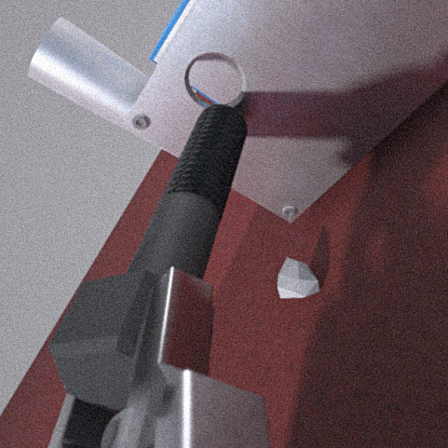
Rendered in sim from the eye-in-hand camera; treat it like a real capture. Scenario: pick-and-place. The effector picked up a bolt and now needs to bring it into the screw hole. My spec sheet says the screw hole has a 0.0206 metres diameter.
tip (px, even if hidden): (223,125)
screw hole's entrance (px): (215,82)
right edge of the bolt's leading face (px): (245,132)
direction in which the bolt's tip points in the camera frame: [0.13, -0.67, 0.73]
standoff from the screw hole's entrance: 8.2 mm
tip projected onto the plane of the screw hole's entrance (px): (225,115)
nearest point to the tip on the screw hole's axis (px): (213,92)
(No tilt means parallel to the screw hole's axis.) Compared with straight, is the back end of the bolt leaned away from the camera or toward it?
Away from the camera
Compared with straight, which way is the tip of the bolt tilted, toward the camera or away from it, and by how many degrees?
Toward the camera, 2°
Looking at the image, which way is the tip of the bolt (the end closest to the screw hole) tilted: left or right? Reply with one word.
right
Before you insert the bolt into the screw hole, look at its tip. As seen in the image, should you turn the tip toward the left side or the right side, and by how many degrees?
The left side, 6 degrees
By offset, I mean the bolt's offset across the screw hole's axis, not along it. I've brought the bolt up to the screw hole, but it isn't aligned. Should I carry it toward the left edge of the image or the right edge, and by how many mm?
The left edge, 6.1 mm
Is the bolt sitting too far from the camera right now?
Yes
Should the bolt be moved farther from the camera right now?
No
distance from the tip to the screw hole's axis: 13.9 mm
